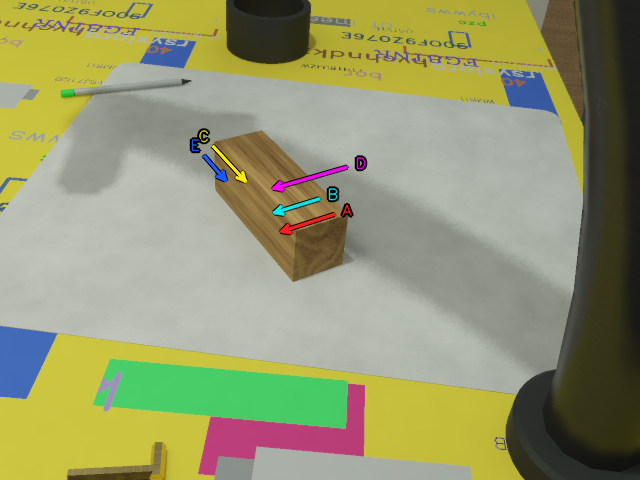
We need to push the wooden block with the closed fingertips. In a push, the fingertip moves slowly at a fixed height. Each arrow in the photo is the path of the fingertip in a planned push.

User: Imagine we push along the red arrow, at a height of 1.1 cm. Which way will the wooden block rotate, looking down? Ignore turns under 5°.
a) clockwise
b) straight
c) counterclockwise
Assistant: a
